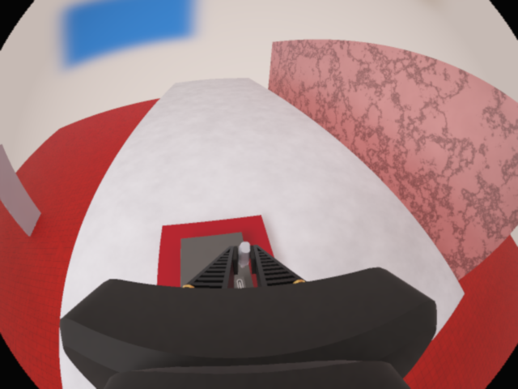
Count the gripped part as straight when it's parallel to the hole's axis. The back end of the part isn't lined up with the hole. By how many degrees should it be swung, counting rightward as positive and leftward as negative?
-4.9°

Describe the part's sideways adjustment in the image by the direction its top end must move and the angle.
Left, 4.9°

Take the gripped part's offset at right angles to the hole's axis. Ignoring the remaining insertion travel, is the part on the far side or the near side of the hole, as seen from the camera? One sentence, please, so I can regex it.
It is on the far side.

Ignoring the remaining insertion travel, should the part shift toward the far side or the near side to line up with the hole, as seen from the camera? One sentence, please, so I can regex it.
It should shift toward the near side.

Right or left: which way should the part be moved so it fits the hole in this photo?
left

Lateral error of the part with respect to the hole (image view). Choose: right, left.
Right
